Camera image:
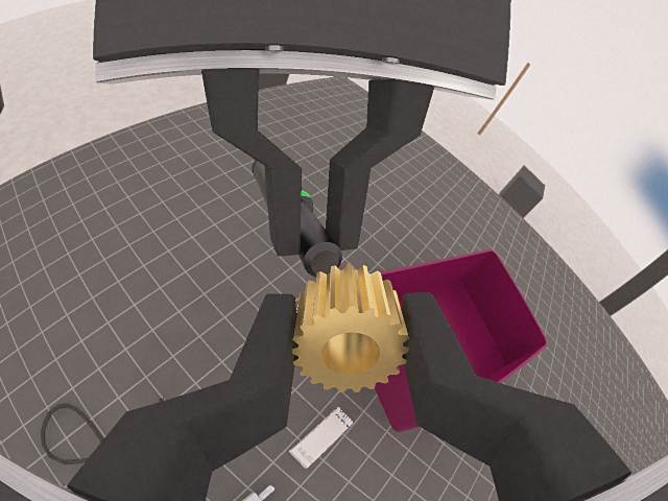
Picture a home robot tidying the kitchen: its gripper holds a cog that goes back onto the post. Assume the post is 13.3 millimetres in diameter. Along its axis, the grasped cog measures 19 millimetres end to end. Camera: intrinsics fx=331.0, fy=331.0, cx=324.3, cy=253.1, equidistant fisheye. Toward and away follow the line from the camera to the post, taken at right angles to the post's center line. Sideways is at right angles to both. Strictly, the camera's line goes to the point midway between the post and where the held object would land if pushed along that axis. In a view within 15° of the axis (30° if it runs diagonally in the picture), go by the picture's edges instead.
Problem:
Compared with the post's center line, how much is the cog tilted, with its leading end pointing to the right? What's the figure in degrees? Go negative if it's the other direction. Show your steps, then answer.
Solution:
Leading end at [348, 308]
10 mm back along its center line: [349, 331]
If it were straight, that would be at [361, 331]
The difference has a component of 10.5 px to the left
At about 3.95 px/mm, that's 10.5 / 3.95 = 2.7 mm
Its tail end leans asin(2.7 / 10) = 16° that way, so its leading end points to the right
Answer: 16
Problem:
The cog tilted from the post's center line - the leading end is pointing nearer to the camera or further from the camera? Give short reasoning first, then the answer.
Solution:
Leading end at [348, 308]
10 mm back along its center line: [349, 331]
If it were straight, that would be at [361, 331]
The difference has a component of 5.0 px nearer to the camera
At about 2.62 px/mm, that's 5.0 / 2.62 = 1.9 mm
Its tail end leans asin(1.9 / 10) = 11° that way, so its leading end points further from the camera
Answer: Further
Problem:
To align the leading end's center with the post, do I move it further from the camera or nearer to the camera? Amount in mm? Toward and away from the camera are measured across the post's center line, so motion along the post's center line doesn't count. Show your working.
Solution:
Leading end at [348, 308], post at [325, 263]
Gap along the axis ≈ 20.9 mm
Pushed straight on, it lands at [325, 269]
Its miss has a component of 5.9 px further from the camera
Scale that way ≈ 2.5 px/mm
Offset = 5.9 / 2.5 = 2.4 mm
Answer: 2.4 mm nearer
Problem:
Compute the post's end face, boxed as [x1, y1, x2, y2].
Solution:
[311, 250, 338, 275]
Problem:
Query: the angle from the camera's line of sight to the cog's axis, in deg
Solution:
36
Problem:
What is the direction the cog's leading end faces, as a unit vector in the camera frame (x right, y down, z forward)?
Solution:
[0.03, -0.44, 0.90]
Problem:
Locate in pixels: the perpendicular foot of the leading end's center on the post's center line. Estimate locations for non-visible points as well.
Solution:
[348, 300]
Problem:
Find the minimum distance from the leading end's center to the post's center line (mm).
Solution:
2.6
